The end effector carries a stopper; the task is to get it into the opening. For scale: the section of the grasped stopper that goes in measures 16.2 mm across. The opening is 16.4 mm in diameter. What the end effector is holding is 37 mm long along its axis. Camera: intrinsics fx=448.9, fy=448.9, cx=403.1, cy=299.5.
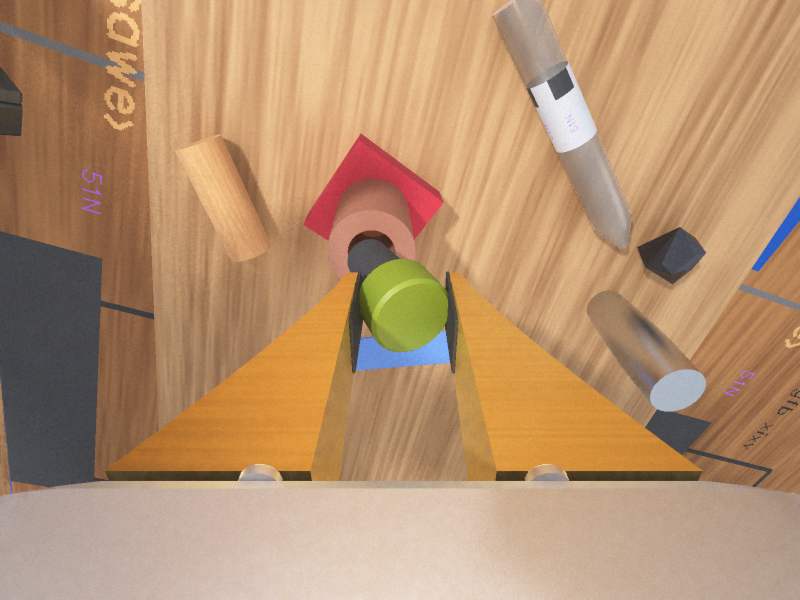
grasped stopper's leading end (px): (368, 259)
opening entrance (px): (371, 252)
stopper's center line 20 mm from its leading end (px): (390, 288)
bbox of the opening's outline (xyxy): [347, 230, 395, 274]
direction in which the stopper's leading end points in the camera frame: [-0.38, -0.49, 0.78]
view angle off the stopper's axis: 31.9°
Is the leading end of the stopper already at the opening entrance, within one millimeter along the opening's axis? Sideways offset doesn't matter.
no
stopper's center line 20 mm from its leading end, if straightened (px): (366, 288)
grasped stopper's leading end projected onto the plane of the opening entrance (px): (368, 247)
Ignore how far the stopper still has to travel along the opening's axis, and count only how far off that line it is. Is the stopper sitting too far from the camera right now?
No
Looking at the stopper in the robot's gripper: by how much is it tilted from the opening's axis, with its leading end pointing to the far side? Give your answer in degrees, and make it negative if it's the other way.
-1.0
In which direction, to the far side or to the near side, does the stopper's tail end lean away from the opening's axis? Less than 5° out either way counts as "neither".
neither
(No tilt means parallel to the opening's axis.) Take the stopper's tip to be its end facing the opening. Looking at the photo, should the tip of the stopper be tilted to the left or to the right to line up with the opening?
To the right.
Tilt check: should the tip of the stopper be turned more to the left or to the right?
right
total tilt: 20.2°
